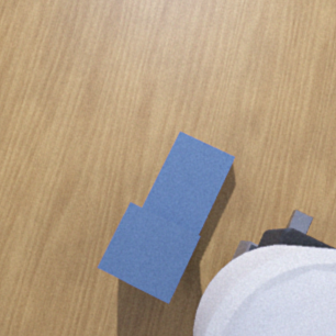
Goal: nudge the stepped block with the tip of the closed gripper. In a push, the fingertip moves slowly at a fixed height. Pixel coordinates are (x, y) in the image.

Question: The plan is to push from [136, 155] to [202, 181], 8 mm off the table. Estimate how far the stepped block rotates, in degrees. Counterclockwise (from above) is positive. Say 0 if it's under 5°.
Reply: -42
